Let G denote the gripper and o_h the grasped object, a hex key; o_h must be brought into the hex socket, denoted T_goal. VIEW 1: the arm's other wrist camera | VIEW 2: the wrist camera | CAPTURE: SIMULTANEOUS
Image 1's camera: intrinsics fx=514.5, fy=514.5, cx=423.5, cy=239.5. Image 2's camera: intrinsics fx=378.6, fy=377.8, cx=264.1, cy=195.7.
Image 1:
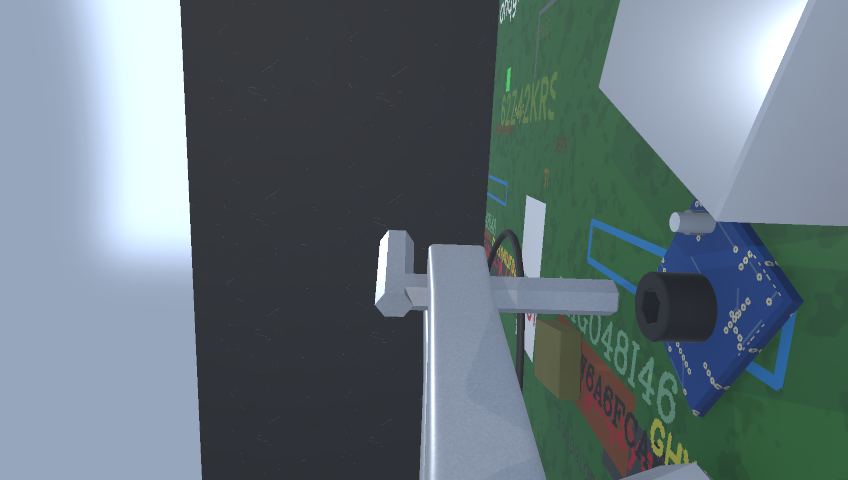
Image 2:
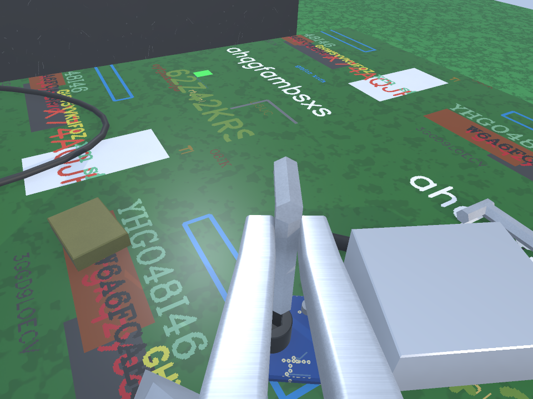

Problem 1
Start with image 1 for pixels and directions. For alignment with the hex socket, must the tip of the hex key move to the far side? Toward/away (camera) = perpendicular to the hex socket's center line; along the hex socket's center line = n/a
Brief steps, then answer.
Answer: Image 1: tip at (613,297), hex socket at (649,306)
Image 2: tip at (280,305), hex socket at (271,319)
Let g be the gap along the axis, d the offset away from image 1's camera, and s the offset downward in image 1
s ≈ -1.8 mm
In image 1 it looks 8.2 mm out along the axis: 0.9 g + 0.44 d = 8.2
In image 2 it looks 3.2 mm across the axis (right is positive): -0.77 d - 0.64 s = 3.2
Solving: g = 10.4 mm, d = -2.7 mm
Answer: Yes
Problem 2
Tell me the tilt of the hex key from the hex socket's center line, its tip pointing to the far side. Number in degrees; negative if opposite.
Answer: 0
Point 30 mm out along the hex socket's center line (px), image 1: (531,302)
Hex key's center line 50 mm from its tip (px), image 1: (409,291)
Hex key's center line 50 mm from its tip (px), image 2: (287,211)
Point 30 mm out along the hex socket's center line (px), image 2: (274,272)
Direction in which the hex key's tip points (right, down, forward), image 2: [-0.02, 0.77, 0.64]
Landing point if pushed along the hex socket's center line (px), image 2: (279,320)
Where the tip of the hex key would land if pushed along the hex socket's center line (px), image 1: (655,299)
